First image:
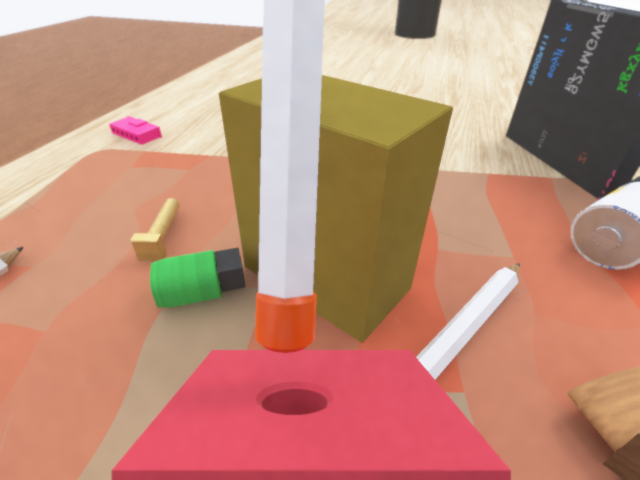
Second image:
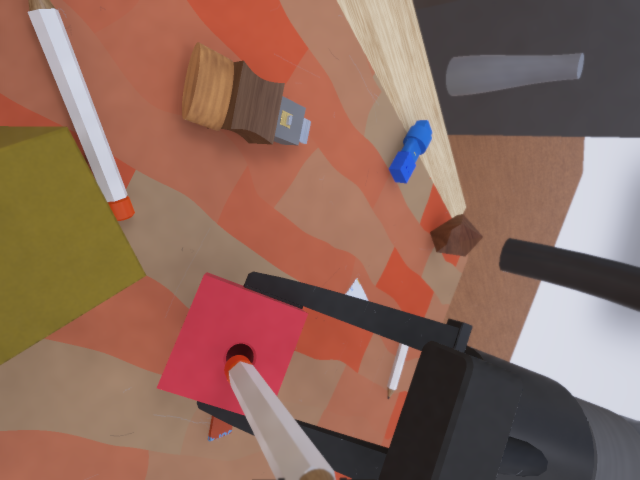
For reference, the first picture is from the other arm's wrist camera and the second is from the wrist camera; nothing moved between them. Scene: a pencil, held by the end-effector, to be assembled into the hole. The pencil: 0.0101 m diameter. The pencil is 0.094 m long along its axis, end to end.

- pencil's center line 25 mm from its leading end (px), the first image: [289, 194]
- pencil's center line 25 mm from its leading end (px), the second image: [250, 389]
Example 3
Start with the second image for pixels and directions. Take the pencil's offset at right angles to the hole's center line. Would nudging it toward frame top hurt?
No
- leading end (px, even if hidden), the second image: [237, 367]
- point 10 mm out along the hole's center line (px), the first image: [294, 337]
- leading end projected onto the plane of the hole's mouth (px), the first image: [285, 394]
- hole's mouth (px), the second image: [240, 358]
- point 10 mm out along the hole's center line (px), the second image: [241, 364]
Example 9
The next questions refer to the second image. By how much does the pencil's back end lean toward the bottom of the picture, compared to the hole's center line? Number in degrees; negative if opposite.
1
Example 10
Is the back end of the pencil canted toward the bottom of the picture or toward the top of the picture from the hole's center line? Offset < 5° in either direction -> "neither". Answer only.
neither
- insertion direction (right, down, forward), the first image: [0.00, 1.00, 0.02]
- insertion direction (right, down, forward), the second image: [-0.22, 0.04, 0.97]
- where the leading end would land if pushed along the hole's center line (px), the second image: [236, 361]
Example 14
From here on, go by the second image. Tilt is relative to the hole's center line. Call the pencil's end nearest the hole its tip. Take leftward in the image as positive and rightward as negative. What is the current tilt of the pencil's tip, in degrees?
8°
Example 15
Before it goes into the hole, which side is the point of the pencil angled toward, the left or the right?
It's angled toward the left.
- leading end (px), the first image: [285, 342]
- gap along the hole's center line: 9.0 mm
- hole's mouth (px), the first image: [294, 396]
